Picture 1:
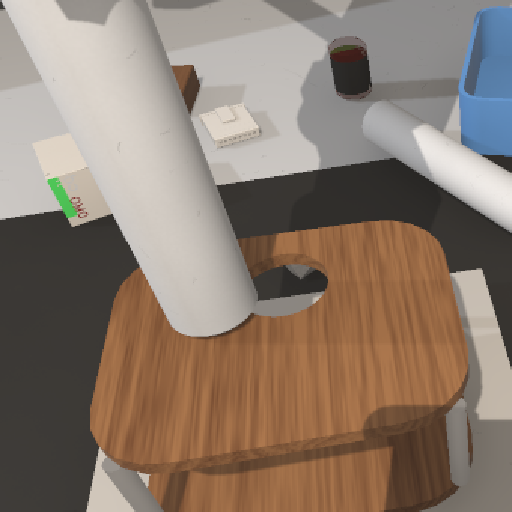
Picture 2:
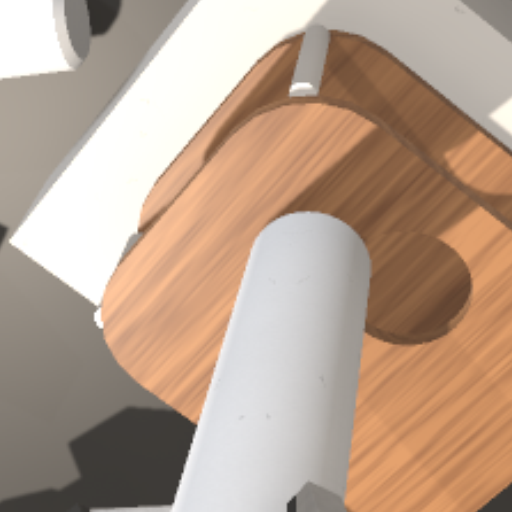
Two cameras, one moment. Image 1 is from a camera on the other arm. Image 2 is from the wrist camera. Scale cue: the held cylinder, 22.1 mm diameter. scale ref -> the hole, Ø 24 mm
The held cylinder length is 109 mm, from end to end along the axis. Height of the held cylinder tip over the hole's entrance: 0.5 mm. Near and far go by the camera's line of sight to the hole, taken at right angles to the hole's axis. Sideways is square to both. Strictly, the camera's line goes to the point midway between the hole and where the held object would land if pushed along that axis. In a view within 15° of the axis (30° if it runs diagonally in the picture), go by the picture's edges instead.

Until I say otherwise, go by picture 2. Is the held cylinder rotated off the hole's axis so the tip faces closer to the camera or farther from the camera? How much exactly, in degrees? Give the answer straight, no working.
Farther, 2 degrees

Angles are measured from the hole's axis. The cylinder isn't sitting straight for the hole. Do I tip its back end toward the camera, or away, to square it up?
Away

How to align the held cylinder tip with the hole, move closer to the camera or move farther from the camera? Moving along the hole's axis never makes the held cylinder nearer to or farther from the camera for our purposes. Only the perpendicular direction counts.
Farther

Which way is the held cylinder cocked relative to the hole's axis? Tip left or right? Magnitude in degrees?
Right, 1 degree
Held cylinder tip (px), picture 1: [215, 310]
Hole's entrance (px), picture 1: [282, 283]
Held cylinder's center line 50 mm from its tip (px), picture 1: [137, 135]
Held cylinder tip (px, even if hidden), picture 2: [310, 262]
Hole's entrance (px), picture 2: [405, 289]
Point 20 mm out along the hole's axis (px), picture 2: [403, 348]
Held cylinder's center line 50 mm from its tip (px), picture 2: [279, 413]
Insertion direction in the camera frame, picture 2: [0.15, -0.46, 0.87]
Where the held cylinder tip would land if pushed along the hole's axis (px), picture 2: [311, 260]
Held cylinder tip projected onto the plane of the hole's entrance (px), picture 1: [216, 311]
